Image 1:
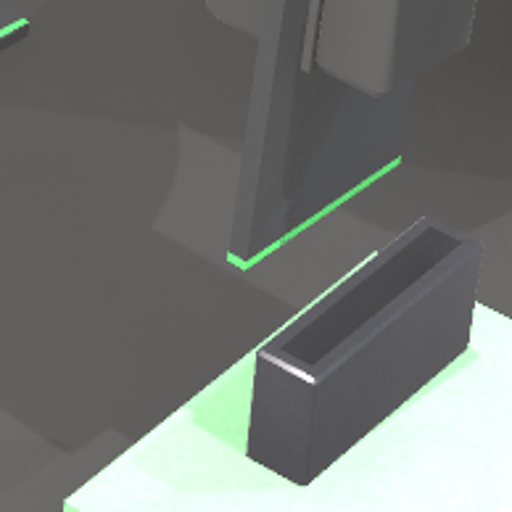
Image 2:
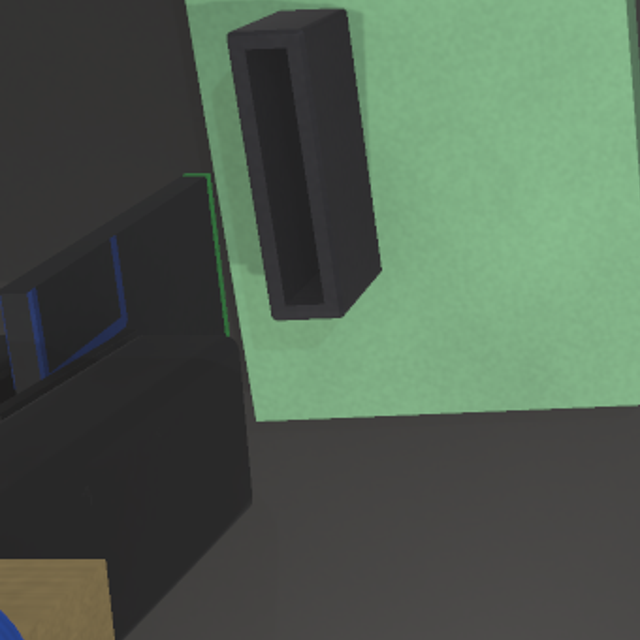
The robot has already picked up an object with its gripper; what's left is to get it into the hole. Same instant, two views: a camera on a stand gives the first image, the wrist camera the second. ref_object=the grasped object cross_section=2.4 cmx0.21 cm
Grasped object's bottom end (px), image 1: [314, 212]
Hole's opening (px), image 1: [372, 294]
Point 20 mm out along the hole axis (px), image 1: [393, 131]
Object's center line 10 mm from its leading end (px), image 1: [328, 128]
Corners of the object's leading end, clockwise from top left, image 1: [227, 261], [382, 155], [399, 165], [244, 272]
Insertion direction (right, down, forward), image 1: [0.00, 0.77, 0.64]
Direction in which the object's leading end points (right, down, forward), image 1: [-0.04, 0.76, 0.65]
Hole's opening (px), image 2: [285, 180]
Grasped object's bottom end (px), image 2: [214, 302]
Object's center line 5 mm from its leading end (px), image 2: [193, 322]
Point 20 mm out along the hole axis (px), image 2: [202, 244]
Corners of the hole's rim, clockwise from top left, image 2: [244, 49], [286, 47], [324, 304], [285, 305]
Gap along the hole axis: 0.0131 m
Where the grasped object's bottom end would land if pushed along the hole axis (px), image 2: [267, 256]
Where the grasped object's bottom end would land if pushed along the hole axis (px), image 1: [303, 318]
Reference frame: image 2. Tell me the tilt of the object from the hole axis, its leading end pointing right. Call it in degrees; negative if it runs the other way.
-1.9
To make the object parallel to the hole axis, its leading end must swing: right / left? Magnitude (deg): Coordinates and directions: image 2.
Right, 1.9°
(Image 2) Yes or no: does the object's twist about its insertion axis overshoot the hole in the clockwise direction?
Yes
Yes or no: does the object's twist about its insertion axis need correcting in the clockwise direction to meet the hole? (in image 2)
No
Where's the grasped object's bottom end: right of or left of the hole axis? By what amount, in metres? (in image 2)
Left, 0.0027 m
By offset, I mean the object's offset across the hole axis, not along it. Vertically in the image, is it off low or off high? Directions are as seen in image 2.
Low
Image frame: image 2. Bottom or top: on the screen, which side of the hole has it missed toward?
bottom
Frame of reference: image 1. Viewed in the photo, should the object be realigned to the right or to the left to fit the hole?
Right
